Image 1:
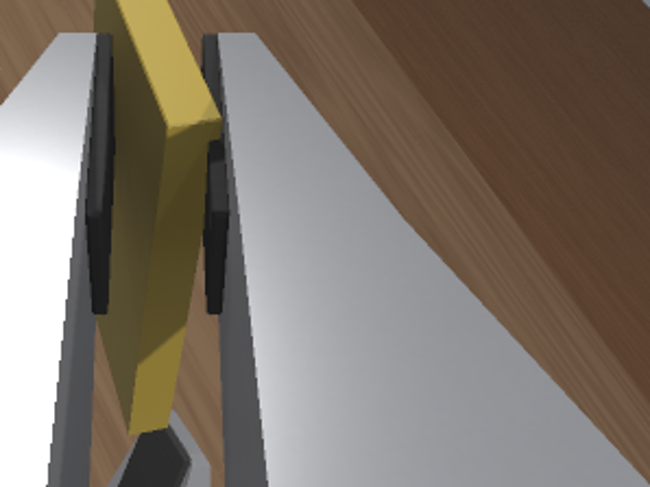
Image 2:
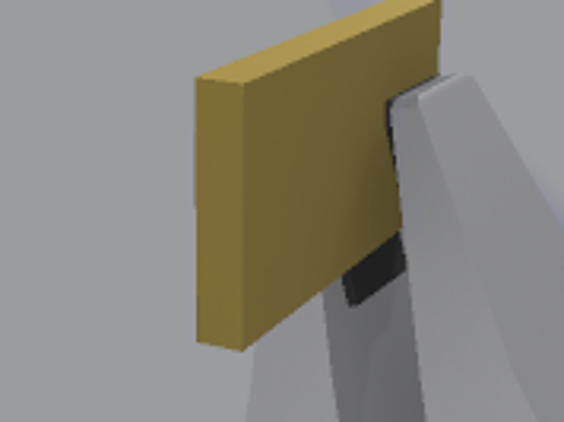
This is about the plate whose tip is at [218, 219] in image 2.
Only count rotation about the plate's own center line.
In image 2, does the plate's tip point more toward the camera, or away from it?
toward
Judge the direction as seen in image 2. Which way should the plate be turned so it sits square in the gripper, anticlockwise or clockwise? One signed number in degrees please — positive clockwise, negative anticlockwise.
-16
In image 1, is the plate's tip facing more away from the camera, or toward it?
away
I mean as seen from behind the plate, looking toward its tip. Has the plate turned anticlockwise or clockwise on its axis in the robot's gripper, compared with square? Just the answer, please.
anticlockwise
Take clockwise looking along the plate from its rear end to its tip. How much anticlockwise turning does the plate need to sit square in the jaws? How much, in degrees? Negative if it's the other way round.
-16
